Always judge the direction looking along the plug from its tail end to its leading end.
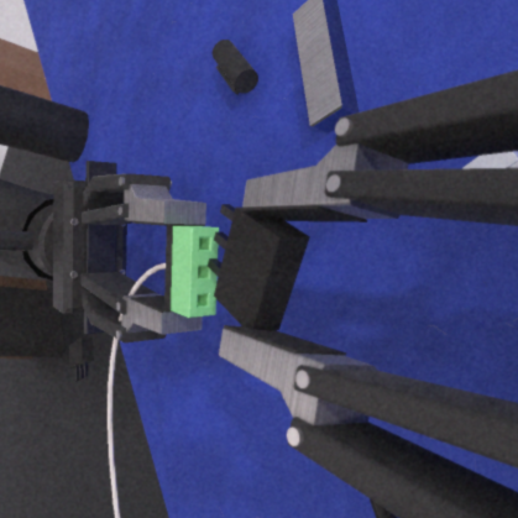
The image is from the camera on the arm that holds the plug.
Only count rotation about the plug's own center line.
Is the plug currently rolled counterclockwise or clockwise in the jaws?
counterclockwise
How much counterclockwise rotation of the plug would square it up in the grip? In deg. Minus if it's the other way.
-12
